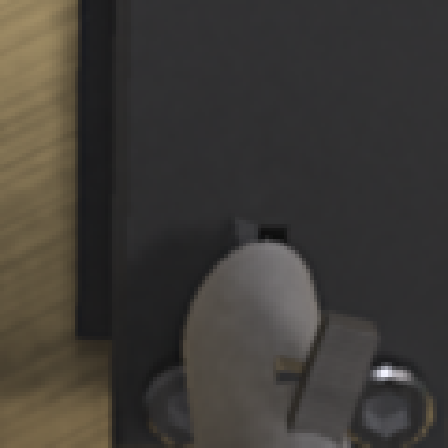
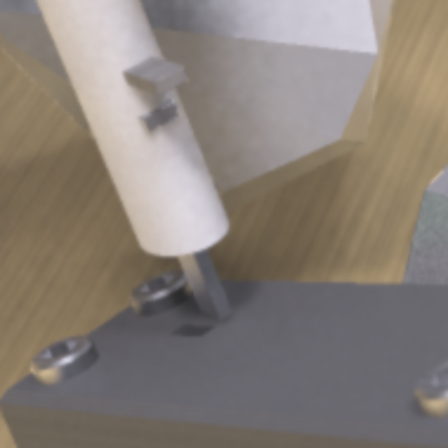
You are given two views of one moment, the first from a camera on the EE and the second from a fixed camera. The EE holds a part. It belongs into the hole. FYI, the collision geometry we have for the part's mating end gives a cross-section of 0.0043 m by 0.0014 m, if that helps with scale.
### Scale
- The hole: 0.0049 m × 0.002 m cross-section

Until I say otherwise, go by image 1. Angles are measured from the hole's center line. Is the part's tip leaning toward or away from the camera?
It's leaning away from the camera.
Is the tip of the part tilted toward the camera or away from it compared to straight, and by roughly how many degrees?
Away from the camera, 3.5°
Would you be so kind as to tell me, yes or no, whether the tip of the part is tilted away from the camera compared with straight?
Yes
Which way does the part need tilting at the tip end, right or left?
Right
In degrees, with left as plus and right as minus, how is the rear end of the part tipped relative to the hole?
-3.4°
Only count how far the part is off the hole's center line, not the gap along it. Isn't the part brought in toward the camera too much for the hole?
Yes
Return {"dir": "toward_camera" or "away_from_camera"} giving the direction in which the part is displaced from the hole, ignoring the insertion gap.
{"dir": "toward_camera"}
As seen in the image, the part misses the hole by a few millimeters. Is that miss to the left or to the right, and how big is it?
To the left, 2.5 mm
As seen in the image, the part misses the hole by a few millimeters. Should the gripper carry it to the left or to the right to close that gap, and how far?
To the right, 2.5 mm
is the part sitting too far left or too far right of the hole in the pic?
too far left
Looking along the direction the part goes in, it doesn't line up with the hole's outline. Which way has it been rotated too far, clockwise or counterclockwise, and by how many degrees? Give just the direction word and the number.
clockwise 16.6
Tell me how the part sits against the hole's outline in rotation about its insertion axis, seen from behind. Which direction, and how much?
Clockwise, 16.6 degrees
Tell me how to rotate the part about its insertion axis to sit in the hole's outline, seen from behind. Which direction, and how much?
Counterclockwise, 16.6 degrees
